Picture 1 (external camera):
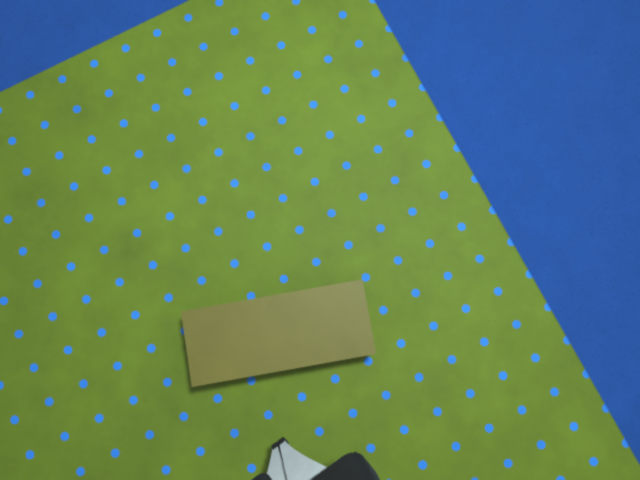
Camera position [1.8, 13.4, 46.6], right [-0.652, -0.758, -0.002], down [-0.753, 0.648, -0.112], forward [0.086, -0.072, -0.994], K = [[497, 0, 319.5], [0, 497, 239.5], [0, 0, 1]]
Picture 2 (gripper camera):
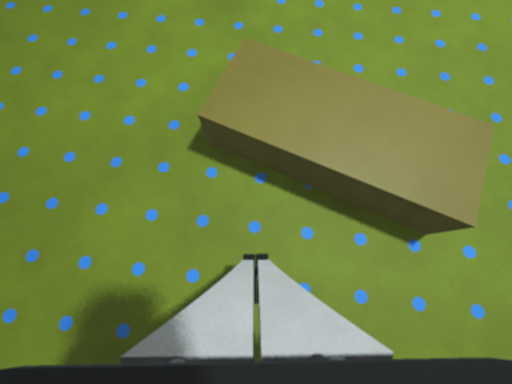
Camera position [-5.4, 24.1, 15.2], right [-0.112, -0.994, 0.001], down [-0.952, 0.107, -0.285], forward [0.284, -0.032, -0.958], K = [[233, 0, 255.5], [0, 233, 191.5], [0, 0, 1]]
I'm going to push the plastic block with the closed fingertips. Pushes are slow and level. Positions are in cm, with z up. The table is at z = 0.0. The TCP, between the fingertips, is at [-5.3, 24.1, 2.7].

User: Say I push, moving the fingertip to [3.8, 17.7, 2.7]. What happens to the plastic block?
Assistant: It slides, and turns clockwise by about 15° (seen from above).

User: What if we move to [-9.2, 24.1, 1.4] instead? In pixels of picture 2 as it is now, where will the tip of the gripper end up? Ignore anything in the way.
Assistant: [264, 337]

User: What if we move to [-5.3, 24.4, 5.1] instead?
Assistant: [248, 261]
